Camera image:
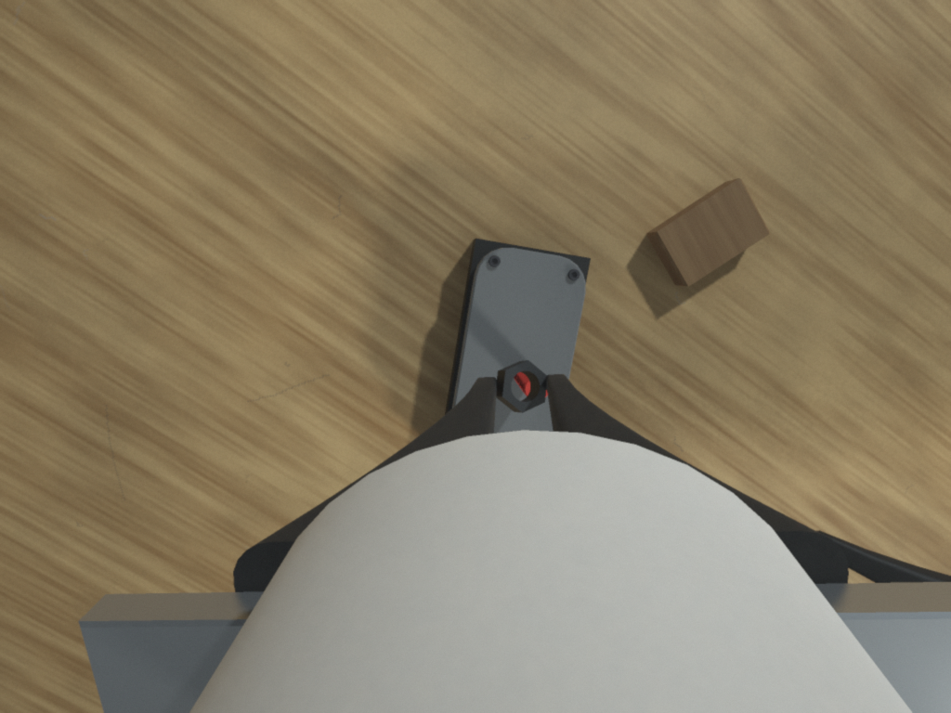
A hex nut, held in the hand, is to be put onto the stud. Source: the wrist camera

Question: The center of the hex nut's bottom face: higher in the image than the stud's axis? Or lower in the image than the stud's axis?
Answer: Higher
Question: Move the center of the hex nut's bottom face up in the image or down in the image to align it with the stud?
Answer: Down
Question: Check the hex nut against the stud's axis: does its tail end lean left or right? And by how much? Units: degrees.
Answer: Right, 13°
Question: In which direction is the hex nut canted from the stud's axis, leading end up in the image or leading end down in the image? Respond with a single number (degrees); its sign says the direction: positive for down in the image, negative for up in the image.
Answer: 11
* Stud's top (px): [537, 389]
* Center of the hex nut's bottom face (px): [516, 386]
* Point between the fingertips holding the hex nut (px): [521, 382]
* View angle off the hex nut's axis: 21°
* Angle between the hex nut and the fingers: 28°
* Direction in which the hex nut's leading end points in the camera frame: [-0.30, 0.05, 0.95]
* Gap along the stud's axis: 9.4 mm
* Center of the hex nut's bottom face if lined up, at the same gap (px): [542, 395]
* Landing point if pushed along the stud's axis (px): [512, 380]
